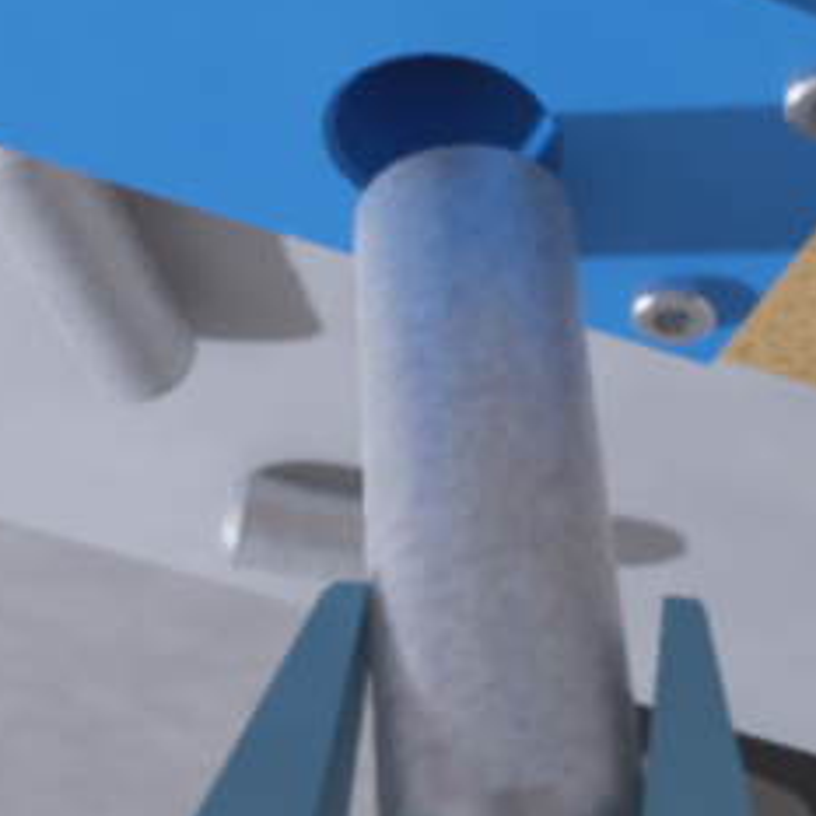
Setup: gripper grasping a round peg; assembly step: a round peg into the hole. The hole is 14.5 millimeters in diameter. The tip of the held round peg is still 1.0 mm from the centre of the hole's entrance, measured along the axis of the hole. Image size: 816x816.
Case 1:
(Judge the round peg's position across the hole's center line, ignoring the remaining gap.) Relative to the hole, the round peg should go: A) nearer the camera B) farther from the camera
A

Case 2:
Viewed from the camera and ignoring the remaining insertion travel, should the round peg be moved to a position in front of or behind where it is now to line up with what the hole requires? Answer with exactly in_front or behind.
in_front

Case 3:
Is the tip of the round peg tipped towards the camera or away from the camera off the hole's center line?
Away

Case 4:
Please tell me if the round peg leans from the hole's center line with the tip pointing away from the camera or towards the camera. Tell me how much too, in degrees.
Away, 3.2°

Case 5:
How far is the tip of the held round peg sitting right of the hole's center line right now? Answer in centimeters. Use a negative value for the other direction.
0.2
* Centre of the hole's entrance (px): [443, 140]
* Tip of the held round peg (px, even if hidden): [462, 202]
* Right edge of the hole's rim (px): [553, 155]
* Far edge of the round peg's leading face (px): [455, 255]
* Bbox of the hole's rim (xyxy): [332, 60, 554, 213]
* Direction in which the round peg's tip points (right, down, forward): [-0.16, -0.73, 0.67]
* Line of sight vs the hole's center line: 46.5°
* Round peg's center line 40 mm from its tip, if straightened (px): [394, 744]
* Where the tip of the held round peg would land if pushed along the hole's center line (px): [463, 191]
